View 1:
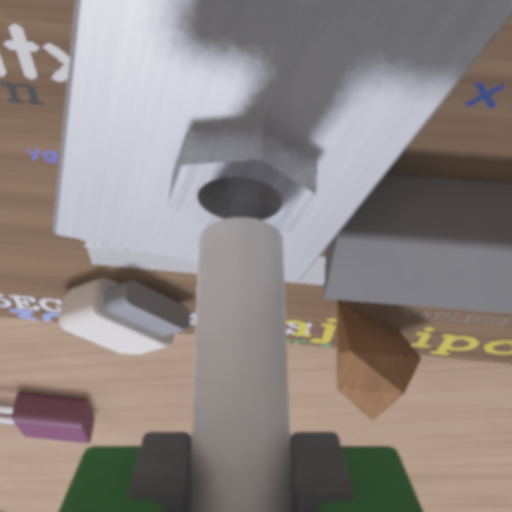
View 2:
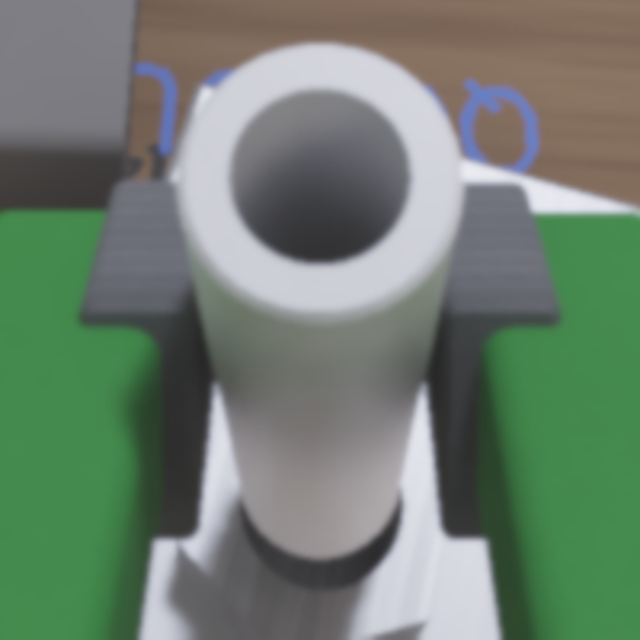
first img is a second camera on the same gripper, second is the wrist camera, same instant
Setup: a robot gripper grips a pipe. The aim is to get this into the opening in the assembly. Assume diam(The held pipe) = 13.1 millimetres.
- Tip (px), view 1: (240, 241)
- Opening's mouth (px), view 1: (239, 200)
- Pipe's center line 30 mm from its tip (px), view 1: (240, 430)
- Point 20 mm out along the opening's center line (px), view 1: (227, 317)
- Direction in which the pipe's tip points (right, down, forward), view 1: [0.00, -0.83, 0.55]
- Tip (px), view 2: (319, 467)
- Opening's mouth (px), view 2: (322, 501)
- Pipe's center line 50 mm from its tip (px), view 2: (319, 283)
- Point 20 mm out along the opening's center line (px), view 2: (346, 425)
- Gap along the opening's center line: 7.1 mm
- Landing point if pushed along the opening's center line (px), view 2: (312, 492)
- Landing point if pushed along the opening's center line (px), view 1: (244, 203)

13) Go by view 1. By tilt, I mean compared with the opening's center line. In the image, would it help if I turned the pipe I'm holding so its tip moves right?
Yes

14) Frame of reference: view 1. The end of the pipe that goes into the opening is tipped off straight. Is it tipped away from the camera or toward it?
away

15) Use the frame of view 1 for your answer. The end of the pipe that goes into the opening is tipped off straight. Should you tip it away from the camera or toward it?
toward

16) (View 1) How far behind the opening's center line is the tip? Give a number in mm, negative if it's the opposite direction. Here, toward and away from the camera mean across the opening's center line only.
0.6

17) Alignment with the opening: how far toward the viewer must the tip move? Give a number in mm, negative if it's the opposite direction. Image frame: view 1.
0.6

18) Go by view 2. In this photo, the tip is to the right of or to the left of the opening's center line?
Left

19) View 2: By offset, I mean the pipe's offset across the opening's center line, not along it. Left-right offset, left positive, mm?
1.0 mm
